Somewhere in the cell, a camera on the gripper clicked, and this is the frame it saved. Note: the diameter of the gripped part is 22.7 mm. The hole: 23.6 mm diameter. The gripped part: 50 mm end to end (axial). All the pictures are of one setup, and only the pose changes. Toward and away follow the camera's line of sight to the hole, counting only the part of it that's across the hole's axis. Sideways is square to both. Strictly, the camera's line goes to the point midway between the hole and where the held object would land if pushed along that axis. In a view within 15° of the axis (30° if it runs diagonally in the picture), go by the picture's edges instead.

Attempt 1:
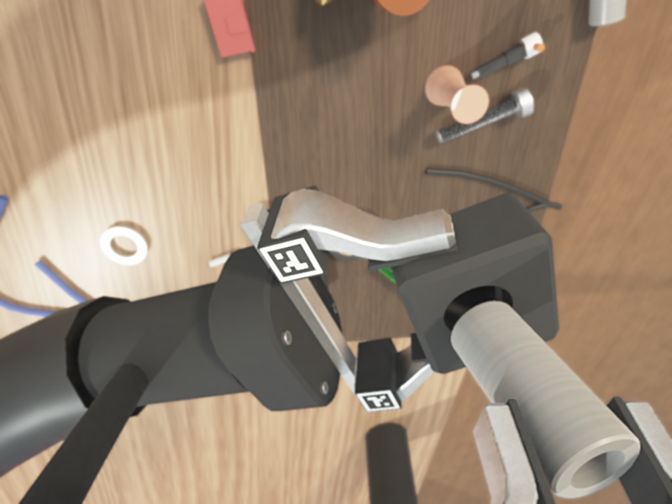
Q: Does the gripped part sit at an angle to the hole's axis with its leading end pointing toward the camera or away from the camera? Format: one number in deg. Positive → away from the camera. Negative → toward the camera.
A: +2
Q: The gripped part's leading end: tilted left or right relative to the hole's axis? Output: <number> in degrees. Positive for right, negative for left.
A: -10
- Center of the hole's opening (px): [478, 311]
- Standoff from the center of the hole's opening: 5.6 mm

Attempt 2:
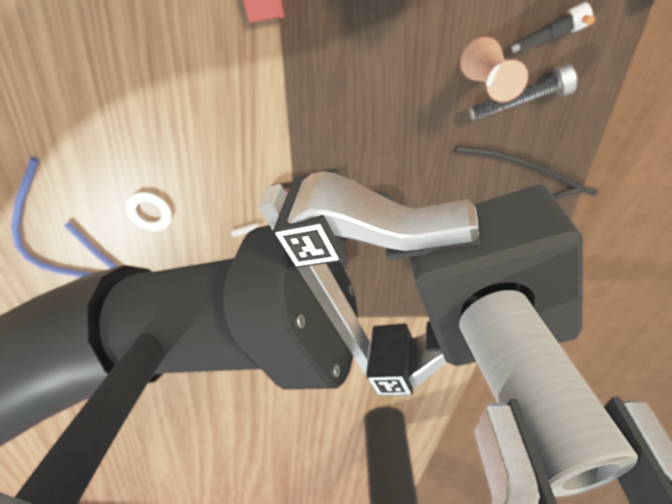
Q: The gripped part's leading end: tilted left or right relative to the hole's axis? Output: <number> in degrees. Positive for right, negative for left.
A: -8
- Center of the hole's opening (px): [497, 307]
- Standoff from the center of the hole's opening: 2.4 mm

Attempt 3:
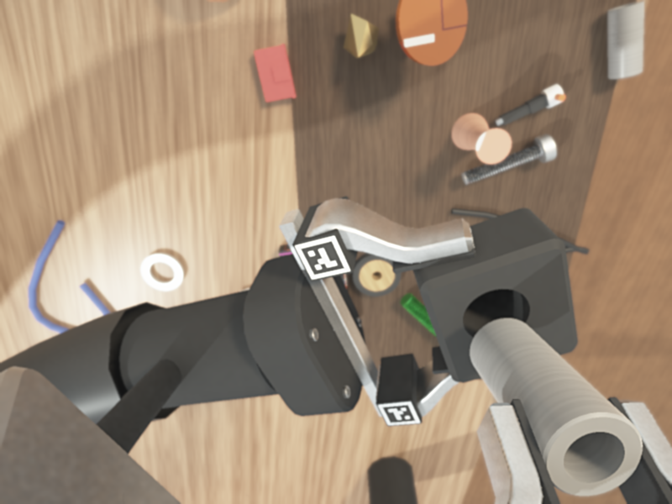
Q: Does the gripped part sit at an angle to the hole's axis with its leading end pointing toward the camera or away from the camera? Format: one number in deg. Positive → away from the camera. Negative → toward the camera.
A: +13
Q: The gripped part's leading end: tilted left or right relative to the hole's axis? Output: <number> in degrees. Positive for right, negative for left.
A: -8
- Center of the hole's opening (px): [496, 316]
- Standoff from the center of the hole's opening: 10.4 mm

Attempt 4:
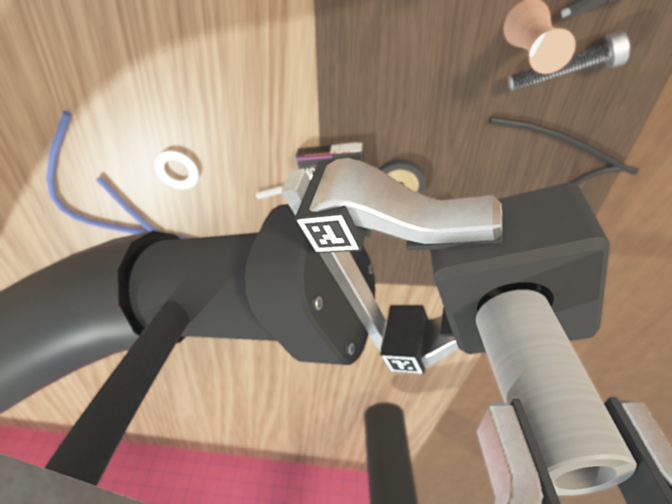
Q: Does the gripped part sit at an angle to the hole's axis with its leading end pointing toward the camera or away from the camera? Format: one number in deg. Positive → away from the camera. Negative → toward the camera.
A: +4
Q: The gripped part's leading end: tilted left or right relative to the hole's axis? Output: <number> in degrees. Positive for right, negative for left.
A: -7
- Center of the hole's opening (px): [514, 304]
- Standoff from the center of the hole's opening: 2.9 mm

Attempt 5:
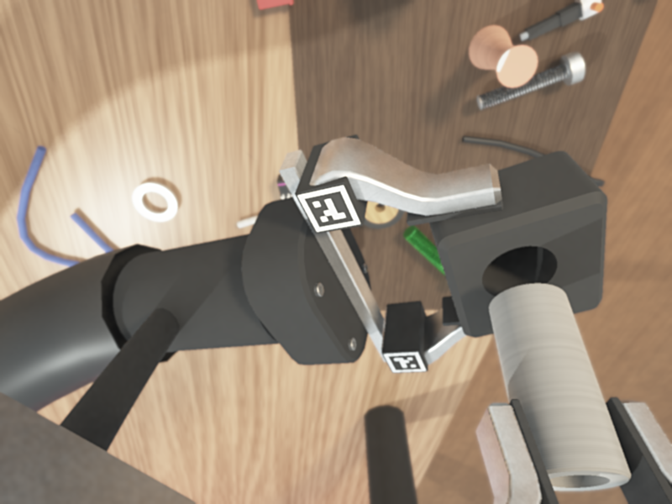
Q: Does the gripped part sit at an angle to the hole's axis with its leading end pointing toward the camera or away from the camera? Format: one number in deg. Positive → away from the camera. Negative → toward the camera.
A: -5
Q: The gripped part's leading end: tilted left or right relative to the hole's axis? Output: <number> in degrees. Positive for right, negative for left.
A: +9
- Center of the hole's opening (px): [519, 273]
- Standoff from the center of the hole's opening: 9.2 mm

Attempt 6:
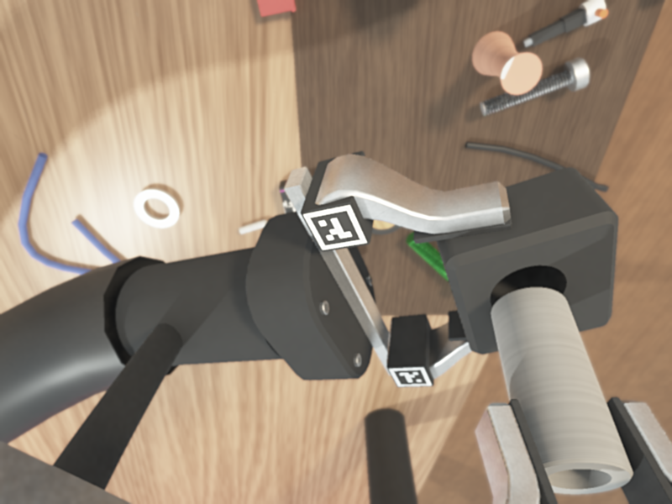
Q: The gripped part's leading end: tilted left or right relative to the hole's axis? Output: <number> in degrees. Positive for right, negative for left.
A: +8
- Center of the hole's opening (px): [527, 292]
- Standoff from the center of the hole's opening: 3.6 mm

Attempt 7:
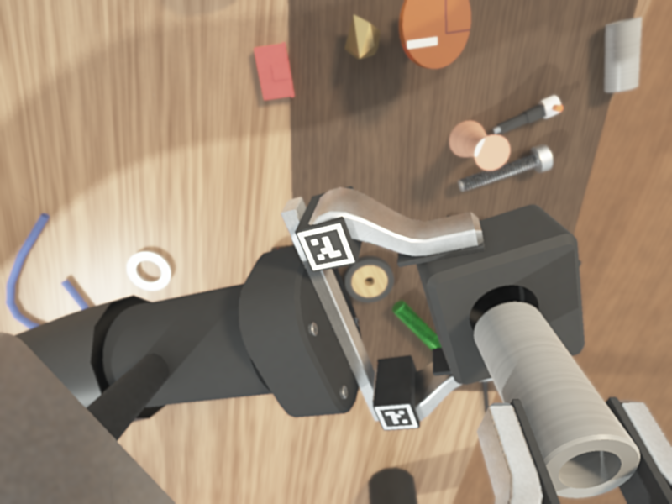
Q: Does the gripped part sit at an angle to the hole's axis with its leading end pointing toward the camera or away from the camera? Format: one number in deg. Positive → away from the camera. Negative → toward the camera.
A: +1
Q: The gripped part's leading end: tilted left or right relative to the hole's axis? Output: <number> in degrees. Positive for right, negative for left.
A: +1
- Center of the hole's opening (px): [503, 313]
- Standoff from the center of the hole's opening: 5.5 mm

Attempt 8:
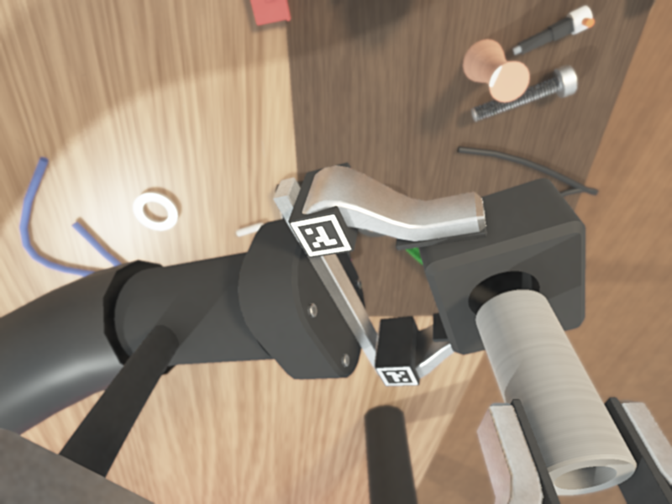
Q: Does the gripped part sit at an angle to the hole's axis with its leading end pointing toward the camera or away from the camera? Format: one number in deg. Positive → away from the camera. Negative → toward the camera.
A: 0
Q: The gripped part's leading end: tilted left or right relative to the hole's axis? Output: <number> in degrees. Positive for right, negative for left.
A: 0
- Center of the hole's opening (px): [503, 296]
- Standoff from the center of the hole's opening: 7.9 mm
